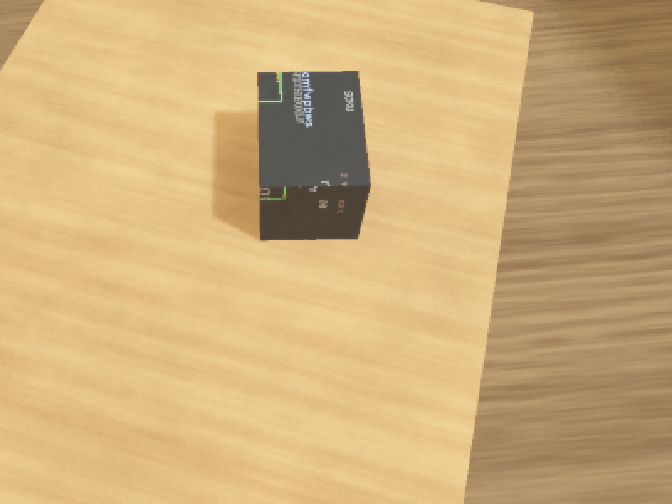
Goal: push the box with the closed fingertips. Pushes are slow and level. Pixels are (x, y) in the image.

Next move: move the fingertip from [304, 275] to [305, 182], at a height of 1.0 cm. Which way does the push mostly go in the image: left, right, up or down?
up

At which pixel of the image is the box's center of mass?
[308, 157]

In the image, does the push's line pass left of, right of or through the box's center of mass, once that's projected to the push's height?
Through it

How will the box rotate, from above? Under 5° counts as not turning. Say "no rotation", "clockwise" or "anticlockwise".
no rotation
